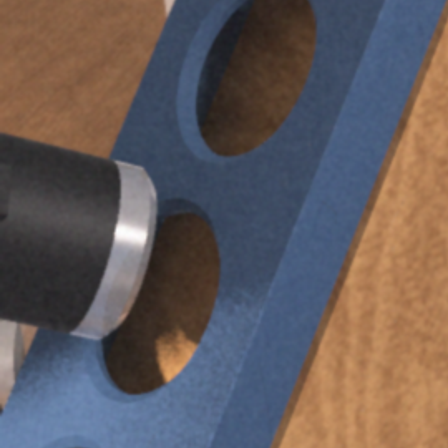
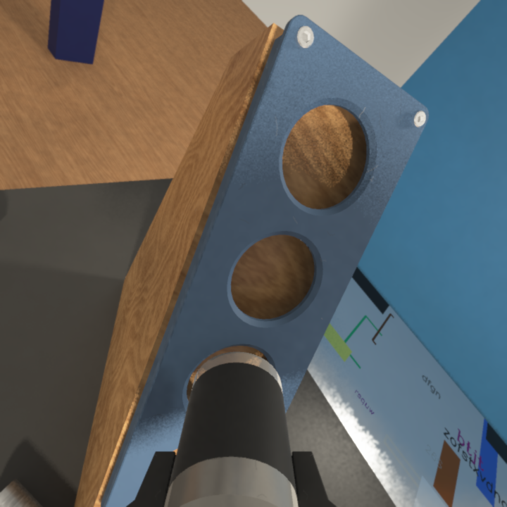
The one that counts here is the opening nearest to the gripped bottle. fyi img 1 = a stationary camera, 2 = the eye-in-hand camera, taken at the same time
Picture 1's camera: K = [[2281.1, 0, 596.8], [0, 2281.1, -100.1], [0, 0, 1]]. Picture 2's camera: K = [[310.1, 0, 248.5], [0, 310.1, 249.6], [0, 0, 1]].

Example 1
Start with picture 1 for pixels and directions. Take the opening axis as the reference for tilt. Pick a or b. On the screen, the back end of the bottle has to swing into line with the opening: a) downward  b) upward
b
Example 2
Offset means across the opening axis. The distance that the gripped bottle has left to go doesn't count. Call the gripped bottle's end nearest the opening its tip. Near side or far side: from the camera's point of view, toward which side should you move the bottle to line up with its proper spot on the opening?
Near side
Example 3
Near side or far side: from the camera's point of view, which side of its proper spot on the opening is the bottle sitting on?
Far side
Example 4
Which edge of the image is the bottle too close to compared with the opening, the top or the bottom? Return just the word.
top
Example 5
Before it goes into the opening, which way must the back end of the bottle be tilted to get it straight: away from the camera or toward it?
The back end must be tilted 19° toward the camera.
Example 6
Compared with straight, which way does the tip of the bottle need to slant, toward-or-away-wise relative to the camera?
Away from the camera
